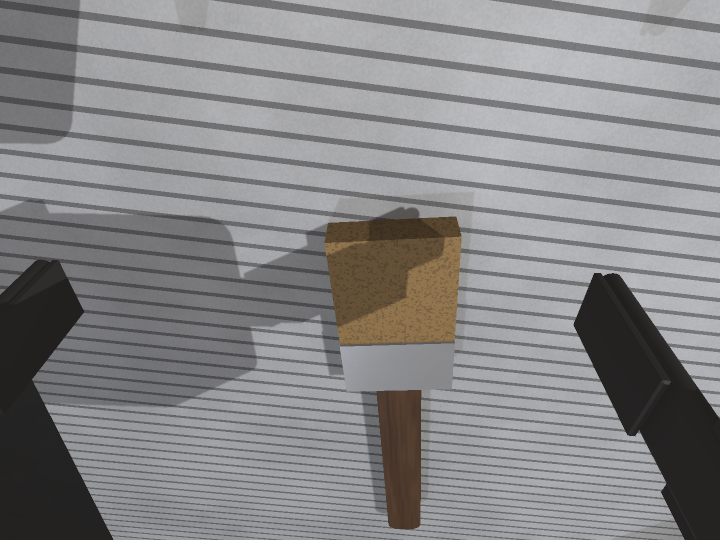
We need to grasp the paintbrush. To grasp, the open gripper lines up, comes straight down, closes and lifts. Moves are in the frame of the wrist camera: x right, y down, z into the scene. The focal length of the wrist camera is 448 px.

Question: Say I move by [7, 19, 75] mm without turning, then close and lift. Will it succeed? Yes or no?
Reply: Yes

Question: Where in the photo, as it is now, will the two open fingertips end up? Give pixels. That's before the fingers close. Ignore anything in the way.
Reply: [219, 330] and [499, 338]

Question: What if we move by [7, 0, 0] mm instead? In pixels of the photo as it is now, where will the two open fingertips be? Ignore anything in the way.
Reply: [107, 287] and [618, 300]

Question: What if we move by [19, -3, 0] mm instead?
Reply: [166, 272] and [678, 284]
